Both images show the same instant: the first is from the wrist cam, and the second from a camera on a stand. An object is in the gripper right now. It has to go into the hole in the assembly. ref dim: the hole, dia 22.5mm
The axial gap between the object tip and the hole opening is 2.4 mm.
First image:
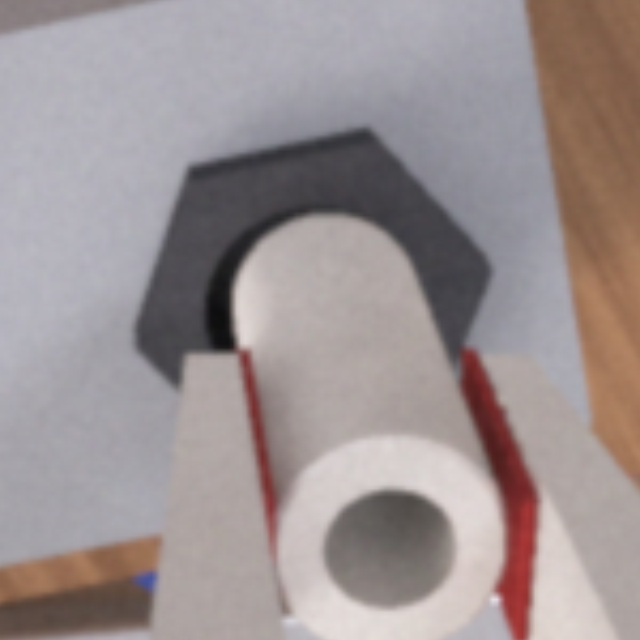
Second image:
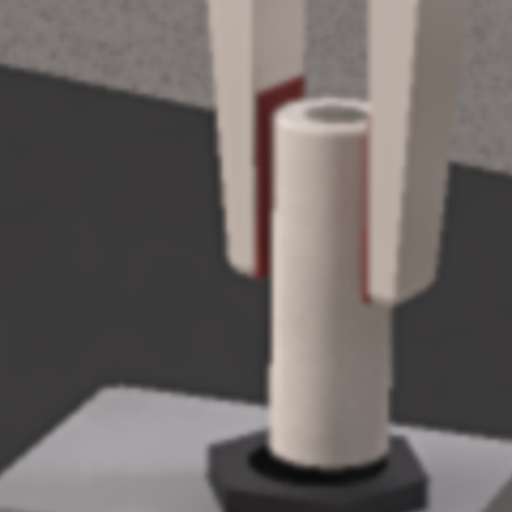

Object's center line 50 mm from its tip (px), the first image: (382, 518)
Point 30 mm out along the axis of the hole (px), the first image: (342, 426)
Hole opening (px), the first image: (312, 310)
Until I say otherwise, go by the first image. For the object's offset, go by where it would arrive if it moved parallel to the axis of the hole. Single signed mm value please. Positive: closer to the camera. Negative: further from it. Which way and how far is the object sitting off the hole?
1.4
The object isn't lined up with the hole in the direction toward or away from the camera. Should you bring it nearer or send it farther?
Farther
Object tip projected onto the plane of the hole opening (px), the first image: (323, 293)
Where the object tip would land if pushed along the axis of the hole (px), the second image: (329, 459)
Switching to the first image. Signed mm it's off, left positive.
-1.5 mm
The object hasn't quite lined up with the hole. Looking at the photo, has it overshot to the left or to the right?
It has overshot to the right.
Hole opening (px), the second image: (317, 461)
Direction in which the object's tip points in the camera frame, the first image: [0.01, -0.35, 0.94]
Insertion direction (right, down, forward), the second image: [-0.07, 0.93, 0.35]
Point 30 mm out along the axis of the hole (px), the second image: (321, 285)
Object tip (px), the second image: (329, 445)
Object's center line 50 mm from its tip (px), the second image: (335, 147)
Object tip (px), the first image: (326, 302)
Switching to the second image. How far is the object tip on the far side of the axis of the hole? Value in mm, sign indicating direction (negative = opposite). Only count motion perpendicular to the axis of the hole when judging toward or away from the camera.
1.0
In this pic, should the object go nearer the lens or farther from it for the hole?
Nearer
